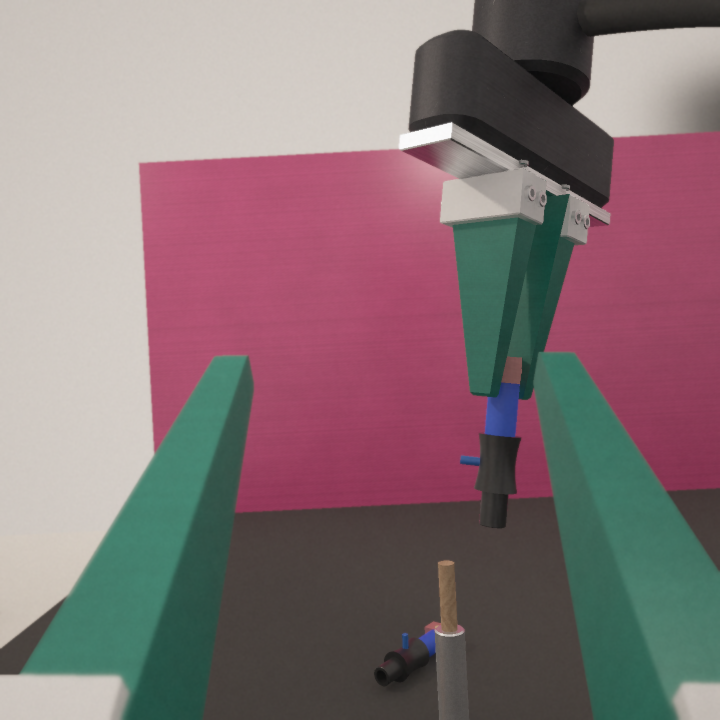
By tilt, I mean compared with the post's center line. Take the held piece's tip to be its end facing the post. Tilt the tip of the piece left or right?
Right
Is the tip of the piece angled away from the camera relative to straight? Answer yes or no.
no
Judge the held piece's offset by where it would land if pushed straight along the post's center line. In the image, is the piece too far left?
No
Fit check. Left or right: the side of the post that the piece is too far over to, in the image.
Right
